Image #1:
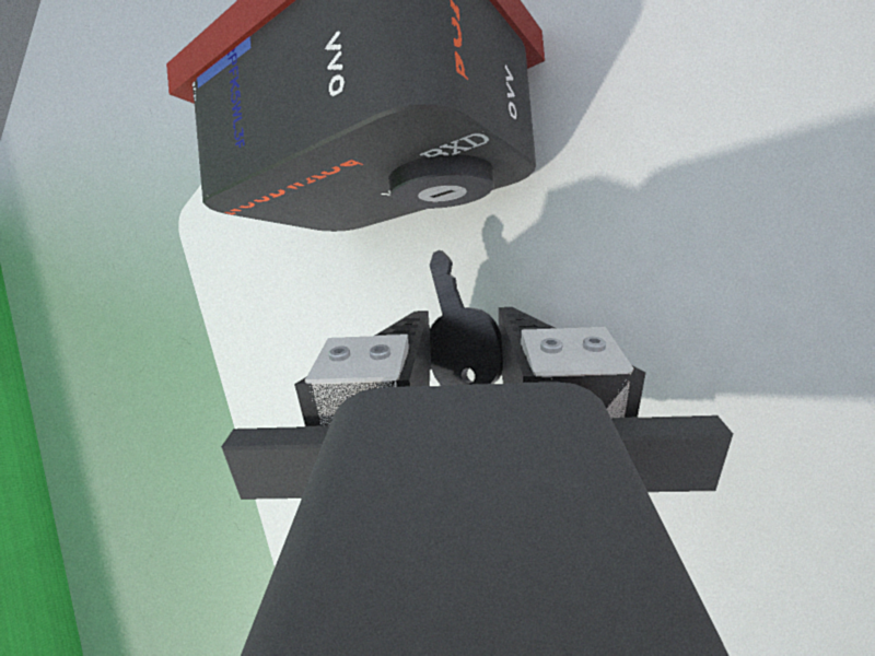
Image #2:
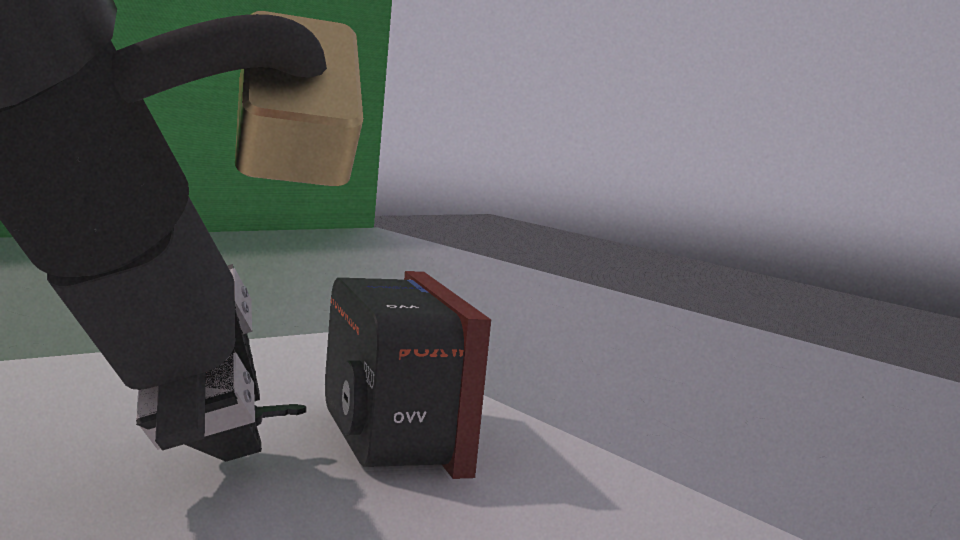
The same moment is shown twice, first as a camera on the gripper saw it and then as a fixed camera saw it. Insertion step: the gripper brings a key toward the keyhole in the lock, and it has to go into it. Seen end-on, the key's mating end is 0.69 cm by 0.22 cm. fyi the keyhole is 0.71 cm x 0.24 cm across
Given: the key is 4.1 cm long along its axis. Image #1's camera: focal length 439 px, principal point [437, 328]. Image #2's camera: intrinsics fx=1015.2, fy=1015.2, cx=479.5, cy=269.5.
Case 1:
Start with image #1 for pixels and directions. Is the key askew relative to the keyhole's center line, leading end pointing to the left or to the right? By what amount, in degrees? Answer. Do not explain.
Left, 9.5 degrees
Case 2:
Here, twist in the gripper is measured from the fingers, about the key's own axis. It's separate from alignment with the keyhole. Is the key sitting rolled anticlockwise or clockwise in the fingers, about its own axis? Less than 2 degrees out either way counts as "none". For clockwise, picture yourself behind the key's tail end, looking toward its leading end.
Anticlockwise
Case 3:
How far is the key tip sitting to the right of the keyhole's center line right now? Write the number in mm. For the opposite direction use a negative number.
-2.7
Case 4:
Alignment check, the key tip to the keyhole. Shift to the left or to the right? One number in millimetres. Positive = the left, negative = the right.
-2.7
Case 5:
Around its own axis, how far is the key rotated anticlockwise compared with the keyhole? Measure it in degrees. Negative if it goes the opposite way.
0.0
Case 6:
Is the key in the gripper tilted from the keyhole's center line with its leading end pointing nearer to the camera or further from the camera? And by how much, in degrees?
Further, 6.4 degrees
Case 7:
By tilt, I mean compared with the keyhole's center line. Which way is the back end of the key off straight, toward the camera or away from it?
Toward the camera, by 6.4°.
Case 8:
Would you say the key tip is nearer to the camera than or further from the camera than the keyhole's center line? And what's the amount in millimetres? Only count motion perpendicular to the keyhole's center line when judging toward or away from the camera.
Further, 9.7 mm
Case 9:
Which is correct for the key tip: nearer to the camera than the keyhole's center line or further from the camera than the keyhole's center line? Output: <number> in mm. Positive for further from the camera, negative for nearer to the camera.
9.7
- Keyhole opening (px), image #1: [442, 193]
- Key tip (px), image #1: [438, 251]
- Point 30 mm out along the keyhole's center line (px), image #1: [452, 305]
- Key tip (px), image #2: [305, 408]
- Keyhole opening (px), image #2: [346, 397]
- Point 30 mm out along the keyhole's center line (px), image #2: [264, 398]
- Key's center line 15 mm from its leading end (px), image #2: [267, 411]
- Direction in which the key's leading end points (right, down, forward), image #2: [0.86, 0.00, 0.52]
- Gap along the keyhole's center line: 13.4 mm
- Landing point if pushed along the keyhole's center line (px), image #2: [340, 408]
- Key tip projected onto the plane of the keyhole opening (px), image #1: [433, 205]
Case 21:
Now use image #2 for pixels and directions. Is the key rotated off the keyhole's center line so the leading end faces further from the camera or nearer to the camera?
Further
